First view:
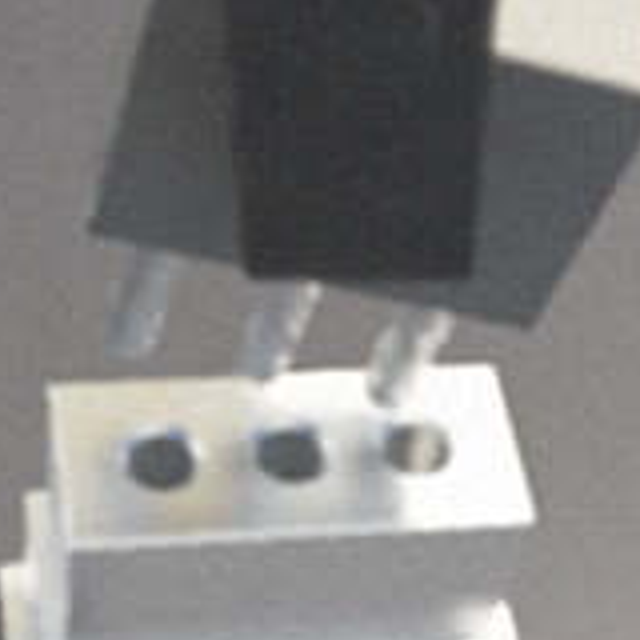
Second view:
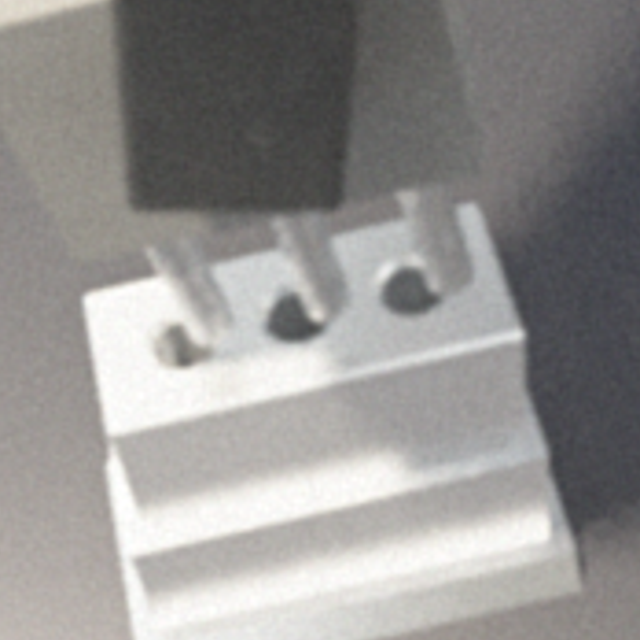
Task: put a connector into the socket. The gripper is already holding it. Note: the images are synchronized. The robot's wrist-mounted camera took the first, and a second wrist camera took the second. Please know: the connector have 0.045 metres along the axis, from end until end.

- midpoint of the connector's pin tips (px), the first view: (258, 364)
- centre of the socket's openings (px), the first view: (291, 450)
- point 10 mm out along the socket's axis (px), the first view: (305, 379)
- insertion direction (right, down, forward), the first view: [-0.15, 0.52, 0.84]
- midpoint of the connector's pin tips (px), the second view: (328, 300)
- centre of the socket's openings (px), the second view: (296, 313)
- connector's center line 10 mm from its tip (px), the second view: (300, 231)
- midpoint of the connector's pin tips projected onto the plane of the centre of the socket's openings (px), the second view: (335, 342)
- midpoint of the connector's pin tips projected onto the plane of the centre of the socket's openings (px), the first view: (251, 411)
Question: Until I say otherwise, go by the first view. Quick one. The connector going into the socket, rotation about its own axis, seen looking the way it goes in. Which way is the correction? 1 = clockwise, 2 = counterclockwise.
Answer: 2
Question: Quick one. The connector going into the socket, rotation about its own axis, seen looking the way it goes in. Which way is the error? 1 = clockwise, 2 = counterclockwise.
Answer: 1
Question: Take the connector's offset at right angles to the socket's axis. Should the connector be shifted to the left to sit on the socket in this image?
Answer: No
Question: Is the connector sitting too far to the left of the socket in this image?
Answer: Yes
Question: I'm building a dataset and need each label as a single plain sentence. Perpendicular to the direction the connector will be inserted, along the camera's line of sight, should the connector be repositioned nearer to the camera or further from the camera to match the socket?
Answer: It should be repositioned nearer to the camera.
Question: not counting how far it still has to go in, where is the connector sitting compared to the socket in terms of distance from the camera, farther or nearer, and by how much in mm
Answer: farther, 4 mm
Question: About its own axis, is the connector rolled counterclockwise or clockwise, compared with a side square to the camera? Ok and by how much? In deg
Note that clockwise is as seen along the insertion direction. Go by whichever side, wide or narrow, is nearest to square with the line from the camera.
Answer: counterclockwise, 16°
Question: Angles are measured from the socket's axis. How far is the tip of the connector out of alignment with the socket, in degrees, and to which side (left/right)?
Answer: 9 degrees, left
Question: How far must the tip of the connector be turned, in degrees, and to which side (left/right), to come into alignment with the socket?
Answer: 9 degrees, right
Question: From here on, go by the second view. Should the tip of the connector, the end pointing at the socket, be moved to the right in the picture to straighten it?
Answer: No
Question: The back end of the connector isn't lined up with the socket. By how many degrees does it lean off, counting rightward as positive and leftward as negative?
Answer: -9°
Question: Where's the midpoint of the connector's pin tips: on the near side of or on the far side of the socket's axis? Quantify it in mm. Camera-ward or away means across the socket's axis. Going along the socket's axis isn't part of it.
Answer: near side, 5 mm
